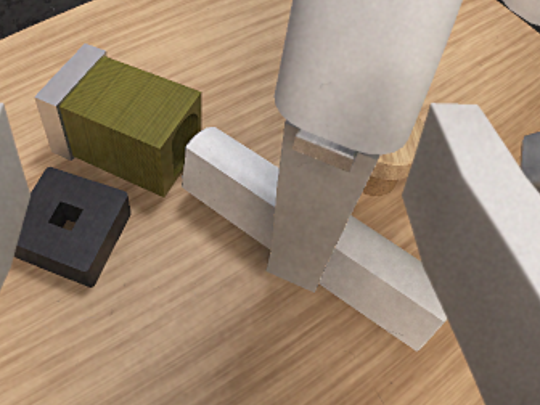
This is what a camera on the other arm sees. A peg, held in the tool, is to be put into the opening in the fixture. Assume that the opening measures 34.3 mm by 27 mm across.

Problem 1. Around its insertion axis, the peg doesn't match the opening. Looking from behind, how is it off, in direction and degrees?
Clockwise by 8°

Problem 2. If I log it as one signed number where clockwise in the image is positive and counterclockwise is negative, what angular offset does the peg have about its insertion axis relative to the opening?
8°

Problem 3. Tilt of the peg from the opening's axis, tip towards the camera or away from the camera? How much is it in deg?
away, 7°

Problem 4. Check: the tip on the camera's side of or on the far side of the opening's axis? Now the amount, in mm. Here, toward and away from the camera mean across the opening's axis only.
Unclear from this view: somewhere between 10.0 mm to the camera's side and 1.0 mm to the far side. I'd look again from closer, or from another side.

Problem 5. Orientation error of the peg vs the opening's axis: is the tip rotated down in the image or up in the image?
up

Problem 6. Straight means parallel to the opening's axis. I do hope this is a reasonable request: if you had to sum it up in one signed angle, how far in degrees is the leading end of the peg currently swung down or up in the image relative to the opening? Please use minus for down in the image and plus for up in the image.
+10°

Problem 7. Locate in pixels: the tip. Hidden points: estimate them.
[195, 156]

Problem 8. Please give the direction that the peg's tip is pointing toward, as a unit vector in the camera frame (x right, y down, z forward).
[-0.77, -0.52, 0.36]

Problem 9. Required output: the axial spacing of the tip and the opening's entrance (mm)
10.1 mm

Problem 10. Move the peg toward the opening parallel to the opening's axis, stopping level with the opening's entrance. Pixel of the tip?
[177, 148]

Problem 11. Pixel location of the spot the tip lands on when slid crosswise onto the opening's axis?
[200, 153]
